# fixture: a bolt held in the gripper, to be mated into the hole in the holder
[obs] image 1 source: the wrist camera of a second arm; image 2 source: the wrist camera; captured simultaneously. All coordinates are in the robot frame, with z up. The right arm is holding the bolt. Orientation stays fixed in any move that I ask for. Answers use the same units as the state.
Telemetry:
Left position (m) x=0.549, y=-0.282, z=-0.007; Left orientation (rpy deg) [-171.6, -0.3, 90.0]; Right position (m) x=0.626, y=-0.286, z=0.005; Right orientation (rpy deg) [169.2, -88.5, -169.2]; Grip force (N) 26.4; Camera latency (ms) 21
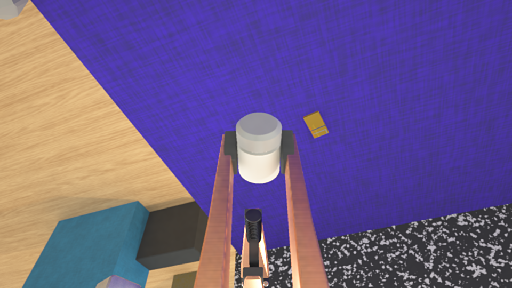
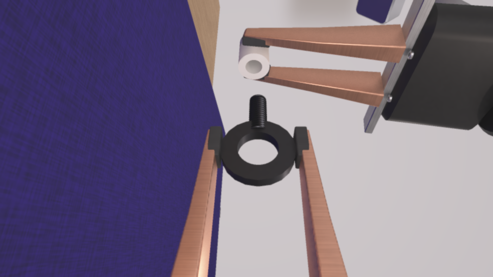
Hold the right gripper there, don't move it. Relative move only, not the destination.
x=0.000, y=0.000, z=0.000
